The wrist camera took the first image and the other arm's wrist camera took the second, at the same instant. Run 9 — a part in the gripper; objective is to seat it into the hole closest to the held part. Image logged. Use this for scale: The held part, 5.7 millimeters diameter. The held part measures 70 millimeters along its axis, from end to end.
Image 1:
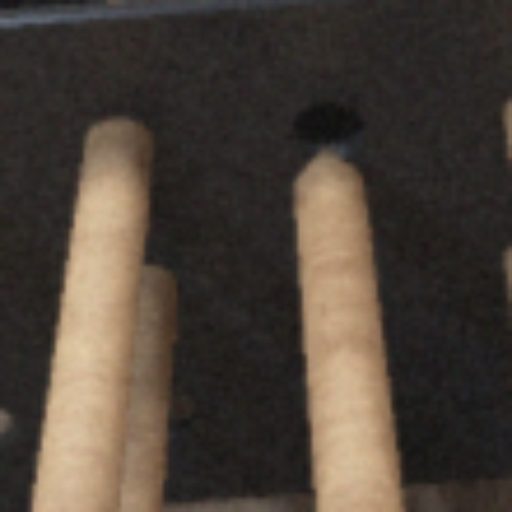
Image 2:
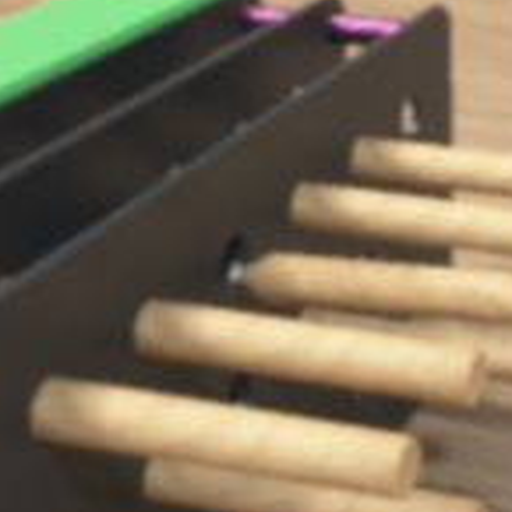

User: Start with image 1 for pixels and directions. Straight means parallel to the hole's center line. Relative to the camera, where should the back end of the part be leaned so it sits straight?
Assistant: Away from the camera
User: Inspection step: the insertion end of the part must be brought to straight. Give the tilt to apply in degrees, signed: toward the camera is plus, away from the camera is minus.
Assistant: 2°
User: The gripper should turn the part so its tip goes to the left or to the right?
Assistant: So the tip goes to the right.
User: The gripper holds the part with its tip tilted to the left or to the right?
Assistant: The tip is tilted to the left.
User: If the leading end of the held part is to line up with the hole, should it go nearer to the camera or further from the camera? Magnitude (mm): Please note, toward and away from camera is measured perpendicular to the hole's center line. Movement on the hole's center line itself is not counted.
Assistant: 1.6 mm nearer
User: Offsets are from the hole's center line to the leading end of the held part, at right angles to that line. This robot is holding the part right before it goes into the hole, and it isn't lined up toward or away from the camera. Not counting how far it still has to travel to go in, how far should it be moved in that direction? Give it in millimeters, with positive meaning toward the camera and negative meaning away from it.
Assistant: +1.6 mm
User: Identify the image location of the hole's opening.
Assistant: (329, 133)
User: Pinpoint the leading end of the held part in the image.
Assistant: (326, 158)
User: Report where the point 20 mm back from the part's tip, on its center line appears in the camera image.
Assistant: (345, 353)
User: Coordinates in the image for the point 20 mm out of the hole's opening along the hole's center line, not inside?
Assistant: (337, 330)
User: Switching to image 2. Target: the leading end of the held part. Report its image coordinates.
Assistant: (244, 276)
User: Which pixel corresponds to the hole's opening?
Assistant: (234, 261)
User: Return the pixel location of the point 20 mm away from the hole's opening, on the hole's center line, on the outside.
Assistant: (391, 283)
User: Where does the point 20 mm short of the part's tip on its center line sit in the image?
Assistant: (403, 290)
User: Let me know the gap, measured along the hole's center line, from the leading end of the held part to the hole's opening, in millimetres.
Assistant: 1.4
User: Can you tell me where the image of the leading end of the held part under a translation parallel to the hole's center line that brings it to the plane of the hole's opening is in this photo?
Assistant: (233, 274)
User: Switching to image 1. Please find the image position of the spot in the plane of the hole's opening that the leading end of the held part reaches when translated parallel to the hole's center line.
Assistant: (325, 146)
